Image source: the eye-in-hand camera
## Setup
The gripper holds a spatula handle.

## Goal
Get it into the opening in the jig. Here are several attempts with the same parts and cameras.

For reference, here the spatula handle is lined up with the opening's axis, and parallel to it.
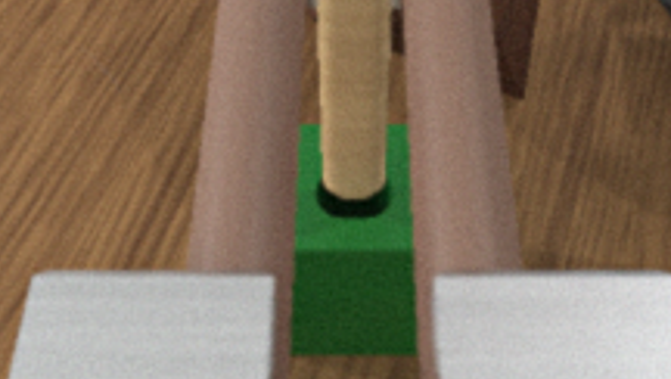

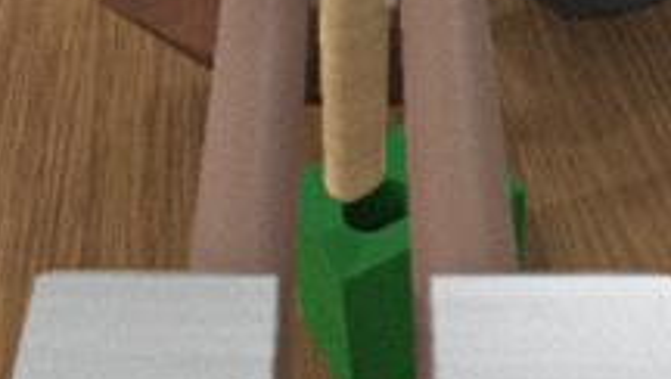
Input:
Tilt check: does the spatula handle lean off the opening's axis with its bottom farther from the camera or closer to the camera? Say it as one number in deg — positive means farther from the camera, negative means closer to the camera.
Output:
9
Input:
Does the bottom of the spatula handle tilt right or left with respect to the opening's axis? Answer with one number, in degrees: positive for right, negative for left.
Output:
-3
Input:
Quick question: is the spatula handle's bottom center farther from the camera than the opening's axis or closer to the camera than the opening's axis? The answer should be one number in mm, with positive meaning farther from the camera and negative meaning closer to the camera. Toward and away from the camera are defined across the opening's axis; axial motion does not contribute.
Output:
-2.0
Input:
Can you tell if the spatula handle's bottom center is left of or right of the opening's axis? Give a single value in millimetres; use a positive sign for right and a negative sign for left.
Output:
-4.2
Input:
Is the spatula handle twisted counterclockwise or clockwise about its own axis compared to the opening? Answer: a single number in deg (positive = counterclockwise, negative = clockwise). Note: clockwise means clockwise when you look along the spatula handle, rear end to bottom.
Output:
-1

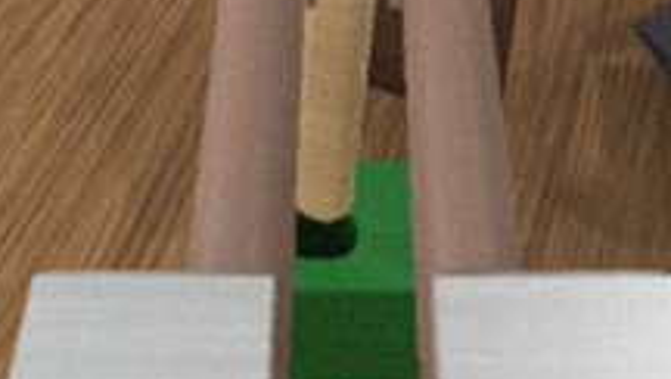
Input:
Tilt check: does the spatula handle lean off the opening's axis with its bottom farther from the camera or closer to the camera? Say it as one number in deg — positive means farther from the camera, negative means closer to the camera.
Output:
-3
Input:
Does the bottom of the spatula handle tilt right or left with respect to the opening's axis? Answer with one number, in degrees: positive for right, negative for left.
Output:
-4
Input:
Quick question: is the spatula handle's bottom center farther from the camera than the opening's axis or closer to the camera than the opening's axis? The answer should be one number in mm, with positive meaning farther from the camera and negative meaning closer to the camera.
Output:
0.2
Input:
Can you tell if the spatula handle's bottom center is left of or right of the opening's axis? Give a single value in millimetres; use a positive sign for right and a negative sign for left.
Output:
-0.1
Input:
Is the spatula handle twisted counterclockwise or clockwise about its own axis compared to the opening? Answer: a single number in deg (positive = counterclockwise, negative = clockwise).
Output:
-18

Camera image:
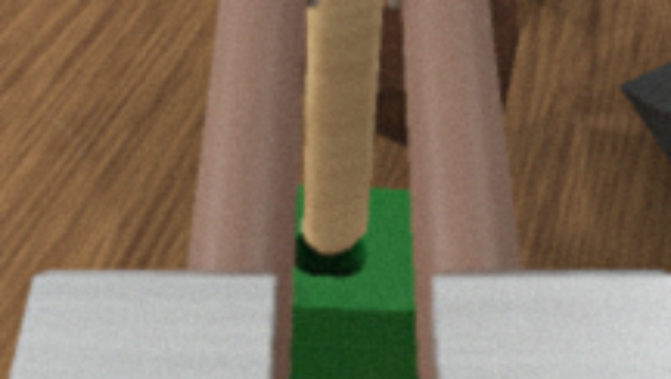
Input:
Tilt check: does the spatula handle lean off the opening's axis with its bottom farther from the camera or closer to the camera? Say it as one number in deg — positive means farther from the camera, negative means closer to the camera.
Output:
0
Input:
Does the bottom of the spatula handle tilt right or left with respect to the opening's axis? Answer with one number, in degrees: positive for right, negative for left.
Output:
2
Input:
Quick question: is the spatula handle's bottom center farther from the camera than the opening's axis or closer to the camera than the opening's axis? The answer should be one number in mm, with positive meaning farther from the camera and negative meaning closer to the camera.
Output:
-5.8
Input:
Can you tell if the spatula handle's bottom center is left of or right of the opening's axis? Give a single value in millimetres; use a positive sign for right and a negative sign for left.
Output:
0.8
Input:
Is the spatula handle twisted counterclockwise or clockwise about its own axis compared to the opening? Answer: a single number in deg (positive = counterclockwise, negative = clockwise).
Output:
19

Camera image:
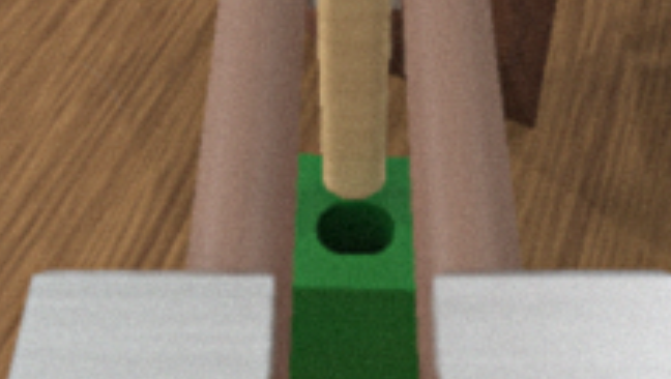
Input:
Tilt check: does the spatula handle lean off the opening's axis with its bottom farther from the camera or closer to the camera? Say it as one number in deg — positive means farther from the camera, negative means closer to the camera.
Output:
0
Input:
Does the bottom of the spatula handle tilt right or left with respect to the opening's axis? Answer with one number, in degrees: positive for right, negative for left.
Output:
0
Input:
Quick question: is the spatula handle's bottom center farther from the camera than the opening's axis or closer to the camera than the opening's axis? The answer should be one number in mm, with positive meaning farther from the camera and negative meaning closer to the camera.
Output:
7.2
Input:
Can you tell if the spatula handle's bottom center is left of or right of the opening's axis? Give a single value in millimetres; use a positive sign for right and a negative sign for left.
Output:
-0.2
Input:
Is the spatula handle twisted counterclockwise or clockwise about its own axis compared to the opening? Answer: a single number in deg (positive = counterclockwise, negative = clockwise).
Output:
2

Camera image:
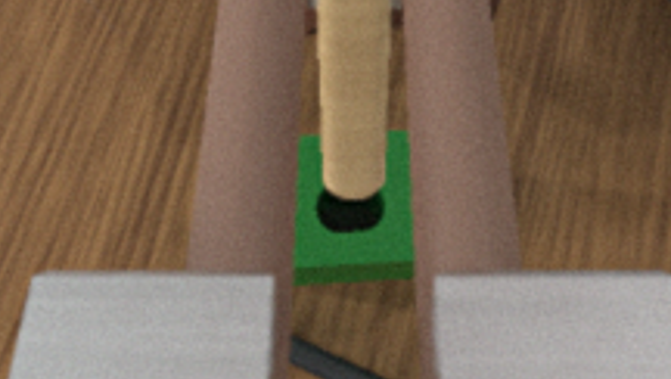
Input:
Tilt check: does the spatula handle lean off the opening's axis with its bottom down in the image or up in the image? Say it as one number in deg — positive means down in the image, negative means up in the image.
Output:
22
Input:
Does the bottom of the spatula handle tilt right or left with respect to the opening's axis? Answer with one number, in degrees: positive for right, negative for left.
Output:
1
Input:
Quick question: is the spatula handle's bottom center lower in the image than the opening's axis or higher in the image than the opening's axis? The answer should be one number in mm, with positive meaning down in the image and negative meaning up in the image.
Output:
0.6
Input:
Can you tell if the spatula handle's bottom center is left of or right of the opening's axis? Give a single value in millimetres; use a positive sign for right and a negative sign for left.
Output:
0.1
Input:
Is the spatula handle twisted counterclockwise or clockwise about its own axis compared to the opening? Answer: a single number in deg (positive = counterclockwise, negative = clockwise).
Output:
-2

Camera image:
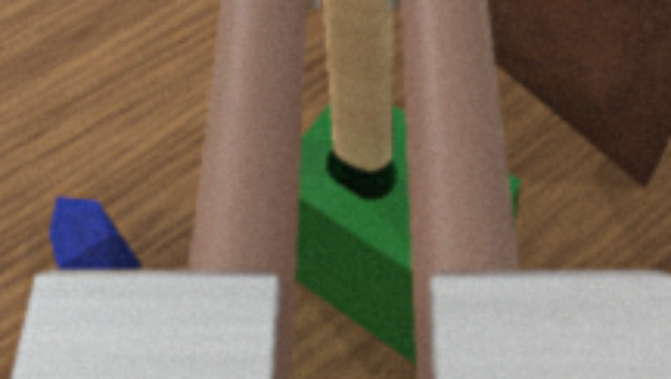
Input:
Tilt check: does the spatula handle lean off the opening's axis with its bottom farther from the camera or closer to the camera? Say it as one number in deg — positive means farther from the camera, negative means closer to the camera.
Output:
1
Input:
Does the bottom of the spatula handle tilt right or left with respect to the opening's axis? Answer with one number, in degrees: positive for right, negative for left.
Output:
-1
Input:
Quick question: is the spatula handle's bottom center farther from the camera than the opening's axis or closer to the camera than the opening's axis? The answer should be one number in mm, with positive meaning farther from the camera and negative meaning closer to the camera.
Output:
1.0
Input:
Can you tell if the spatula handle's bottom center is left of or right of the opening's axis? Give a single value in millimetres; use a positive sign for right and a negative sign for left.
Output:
0.5
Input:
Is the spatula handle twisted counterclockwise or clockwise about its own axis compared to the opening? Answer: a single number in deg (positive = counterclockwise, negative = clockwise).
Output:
15

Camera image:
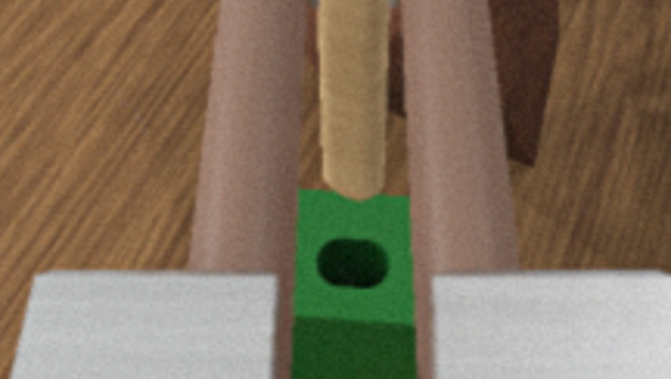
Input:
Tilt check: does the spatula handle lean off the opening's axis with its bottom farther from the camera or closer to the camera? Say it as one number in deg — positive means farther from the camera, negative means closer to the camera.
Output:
0
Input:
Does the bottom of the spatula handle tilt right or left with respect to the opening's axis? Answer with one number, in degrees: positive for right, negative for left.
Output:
0
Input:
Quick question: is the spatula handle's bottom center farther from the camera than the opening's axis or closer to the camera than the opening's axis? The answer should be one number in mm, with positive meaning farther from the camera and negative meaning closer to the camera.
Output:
4.0
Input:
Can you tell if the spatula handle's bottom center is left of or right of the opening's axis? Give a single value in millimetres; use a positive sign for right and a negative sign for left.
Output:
0.1
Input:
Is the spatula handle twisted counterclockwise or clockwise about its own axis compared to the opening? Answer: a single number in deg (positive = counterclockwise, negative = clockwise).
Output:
-15
